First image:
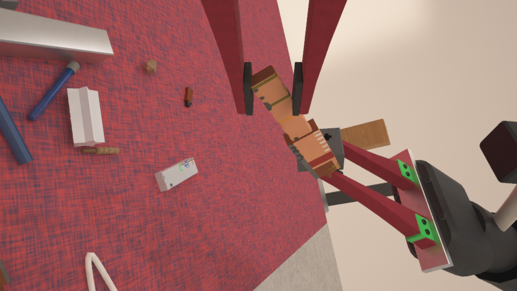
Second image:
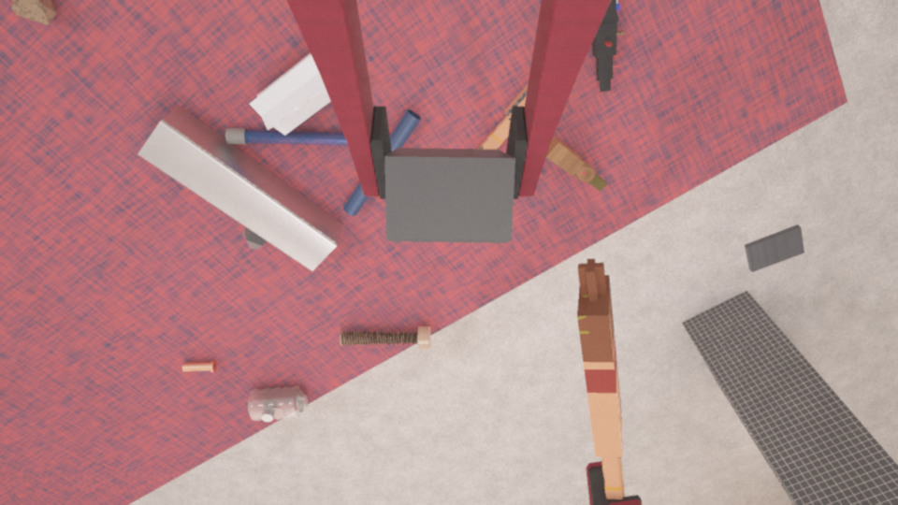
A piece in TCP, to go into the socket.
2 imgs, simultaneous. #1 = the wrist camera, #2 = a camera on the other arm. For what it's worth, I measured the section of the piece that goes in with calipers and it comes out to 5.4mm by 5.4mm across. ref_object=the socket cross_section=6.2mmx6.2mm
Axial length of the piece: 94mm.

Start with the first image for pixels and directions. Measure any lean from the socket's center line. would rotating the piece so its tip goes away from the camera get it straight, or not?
no
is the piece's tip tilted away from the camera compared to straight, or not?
yes
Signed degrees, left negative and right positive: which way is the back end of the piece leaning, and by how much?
-14°
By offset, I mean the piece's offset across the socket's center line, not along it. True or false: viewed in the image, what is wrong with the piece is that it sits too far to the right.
True
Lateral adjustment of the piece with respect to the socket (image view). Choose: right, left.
Left
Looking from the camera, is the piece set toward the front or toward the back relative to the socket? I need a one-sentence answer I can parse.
It is set toward the front.
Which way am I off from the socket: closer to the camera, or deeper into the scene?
Closer to the camera.
